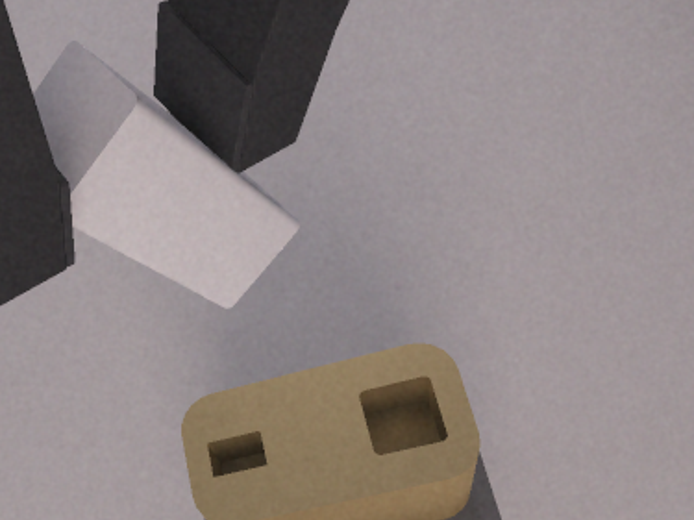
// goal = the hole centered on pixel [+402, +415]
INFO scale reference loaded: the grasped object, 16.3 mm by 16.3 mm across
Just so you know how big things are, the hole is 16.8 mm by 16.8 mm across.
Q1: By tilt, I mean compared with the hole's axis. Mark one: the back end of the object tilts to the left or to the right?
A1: left
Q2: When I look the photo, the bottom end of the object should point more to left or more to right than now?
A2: left
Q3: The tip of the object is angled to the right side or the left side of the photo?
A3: It is angled to the right side.
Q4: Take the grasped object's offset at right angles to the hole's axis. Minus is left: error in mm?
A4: -24 mm
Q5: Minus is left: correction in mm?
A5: 24 mm
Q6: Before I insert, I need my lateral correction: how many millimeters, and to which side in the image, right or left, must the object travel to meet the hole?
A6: 24 mm, right
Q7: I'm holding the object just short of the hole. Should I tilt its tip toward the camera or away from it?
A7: Toward the camera.
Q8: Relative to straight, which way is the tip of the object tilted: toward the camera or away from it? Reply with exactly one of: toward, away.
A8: away
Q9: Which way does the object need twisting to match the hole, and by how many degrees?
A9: Clockwise, 27°
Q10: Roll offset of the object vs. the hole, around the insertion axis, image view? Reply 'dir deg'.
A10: ccw 27
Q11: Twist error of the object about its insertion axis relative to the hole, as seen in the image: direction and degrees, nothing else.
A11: counterclockwise 27°
